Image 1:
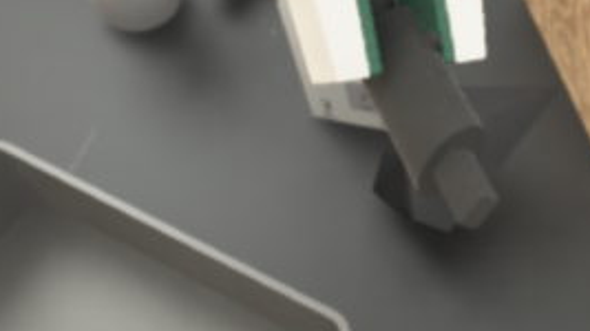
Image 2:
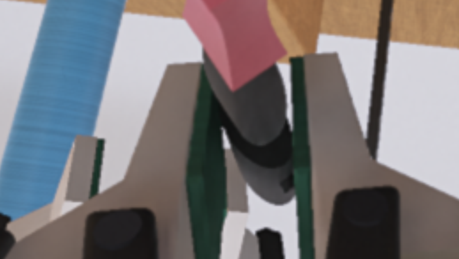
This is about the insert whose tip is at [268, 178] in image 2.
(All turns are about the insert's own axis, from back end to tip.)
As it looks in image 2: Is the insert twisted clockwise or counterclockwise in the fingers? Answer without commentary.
counterclockwise

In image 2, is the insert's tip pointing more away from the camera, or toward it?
away
